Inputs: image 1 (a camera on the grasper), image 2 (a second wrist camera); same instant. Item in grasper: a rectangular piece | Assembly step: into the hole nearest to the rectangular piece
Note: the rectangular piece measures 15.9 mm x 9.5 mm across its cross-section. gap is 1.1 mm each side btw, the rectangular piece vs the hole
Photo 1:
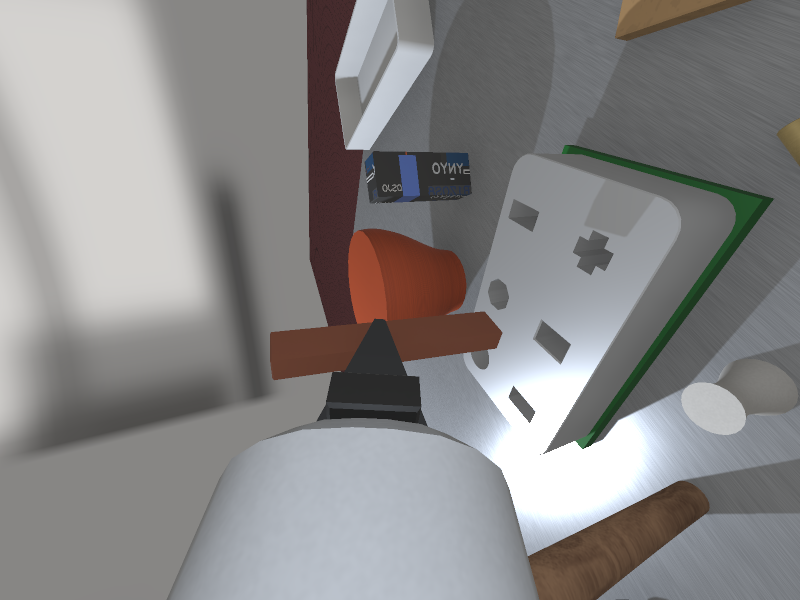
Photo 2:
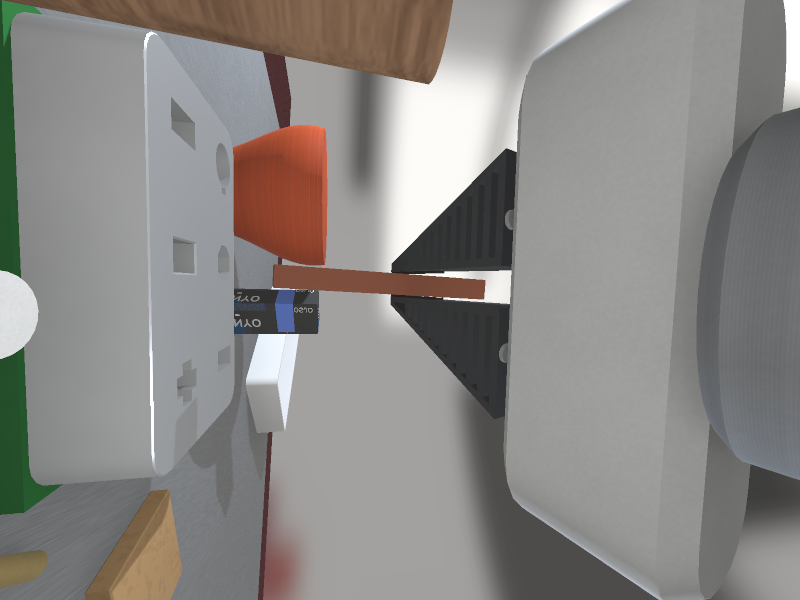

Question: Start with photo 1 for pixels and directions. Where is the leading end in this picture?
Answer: (491, 329)
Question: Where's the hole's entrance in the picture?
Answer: (550, 341)
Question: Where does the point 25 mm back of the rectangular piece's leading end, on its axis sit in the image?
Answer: (442, 335)
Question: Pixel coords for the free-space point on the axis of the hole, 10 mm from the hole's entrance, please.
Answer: (534, 345)
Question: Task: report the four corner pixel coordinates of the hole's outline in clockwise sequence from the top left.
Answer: (541, 320), (569, 344), (560, 362), (534, 338)
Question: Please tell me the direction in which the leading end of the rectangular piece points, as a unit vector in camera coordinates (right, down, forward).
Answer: [0.94, -0.08, 0.33]
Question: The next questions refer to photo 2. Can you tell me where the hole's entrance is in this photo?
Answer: (185, 257)
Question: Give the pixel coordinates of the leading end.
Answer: (274, 276)
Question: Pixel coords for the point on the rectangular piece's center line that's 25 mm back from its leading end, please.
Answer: (334, 280)
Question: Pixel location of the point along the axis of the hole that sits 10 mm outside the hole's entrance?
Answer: (215, 258)
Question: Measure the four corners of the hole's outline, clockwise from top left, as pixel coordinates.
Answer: (173, 238), (195, 244), (196, 273), (174, 272)
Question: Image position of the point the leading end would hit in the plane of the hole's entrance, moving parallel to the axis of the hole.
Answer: (197, 274)
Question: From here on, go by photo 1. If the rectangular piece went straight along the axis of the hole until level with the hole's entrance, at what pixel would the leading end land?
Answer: (539, 318)
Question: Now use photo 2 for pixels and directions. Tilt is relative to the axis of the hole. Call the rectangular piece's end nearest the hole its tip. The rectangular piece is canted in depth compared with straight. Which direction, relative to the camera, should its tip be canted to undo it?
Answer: Away from the camera
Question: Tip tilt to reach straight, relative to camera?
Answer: 4.7° away from the camera.
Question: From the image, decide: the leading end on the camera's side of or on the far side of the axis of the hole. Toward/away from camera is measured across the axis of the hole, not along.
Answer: far side
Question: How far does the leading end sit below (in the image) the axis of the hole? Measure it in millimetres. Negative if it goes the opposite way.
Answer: 6.4
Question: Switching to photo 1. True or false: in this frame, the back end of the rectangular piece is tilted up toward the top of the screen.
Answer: True
